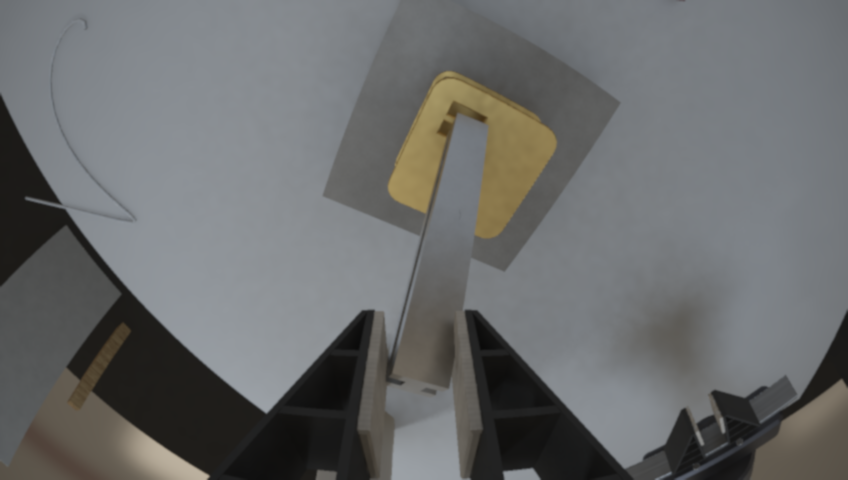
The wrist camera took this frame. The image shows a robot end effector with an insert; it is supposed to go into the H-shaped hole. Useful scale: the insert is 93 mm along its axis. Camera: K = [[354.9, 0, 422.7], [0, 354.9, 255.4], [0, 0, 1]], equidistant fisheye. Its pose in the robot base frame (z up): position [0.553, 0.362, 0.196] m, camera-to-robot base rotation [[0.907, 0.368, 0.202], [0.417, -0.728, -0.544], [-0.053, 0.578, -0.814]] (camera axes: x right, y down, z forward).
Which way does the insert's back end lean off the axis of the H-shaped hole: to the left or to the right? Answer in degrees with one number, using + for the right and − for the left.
-9
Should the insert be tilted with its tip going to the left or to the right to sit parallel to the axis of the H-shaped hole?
left
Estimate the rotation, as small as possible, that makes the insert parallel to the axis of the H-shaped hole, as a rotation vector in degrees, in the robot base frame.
[-21, 0, 0]
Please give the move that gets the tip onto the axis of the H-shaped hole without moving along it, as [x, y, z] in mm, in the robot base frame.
[-1.9, 0.2, 0.0]
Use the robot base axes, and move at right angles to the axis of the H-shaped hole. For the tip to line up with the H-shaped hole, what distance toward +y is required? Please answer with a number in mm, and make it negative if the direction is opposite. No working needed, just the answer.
0.2
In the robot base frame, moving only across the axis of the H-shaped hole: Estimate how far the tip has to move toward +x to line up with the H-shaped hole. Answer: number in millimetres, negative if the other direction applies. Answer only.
-1.9
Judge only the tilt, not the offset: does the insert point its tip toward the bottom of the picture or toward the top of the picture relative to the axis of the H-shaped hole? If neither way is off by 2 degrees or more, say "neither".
up
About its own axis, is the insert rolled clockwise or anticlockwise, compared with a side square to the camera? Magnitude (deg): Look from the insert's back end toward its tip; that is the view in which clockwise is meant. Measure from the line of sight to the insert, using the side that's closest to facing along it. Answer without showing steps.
13 degrees clockwise
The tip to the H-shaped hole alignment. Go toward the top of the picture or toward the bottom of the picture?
up
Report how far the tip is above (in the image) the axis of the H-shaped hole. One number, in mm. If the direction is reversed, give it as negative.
-0.9
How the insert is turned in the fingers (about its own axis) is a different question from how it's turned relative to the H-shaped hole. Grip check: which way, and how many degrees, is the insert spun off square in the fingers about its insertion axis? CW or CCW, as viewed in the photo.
CW 17°
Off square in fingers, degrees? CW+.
+17°
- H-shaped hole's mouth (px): x=462, y=125
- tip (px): x=467, y=131
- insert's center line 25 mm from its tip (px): x=458, y=173
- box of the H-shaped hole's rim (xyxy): [439, 102, 484, 147]
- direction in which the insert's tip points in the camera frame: [0.20, -0.80, 0.57]
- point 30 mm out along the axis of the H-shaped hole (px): x=466, y=149
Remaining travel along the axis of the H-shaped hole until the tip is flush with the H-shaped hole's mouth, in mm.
Can't tell exactly when looking along the axis: roughly 0 to 13 mm. A side view would settle it.
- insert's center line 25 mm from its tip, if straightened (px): x=471, y=152
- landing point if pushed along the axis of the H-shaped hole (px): x=466, y=127
